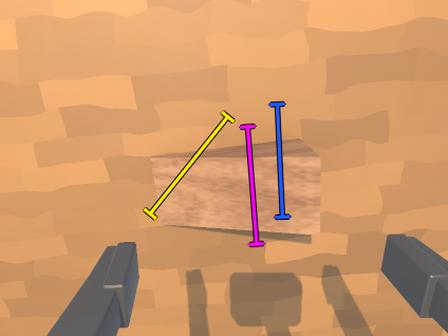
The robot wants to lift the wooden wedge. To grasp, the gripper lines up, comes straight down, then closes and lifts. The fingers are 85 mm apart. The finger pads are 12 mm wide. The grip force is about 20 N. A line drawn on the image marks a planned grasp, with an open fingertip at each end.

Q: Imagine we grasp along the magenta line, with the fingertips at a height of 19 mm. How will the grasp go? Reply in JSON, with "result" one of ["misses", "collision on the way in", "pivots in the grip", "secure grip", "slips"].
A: {"result": "secure grip"}
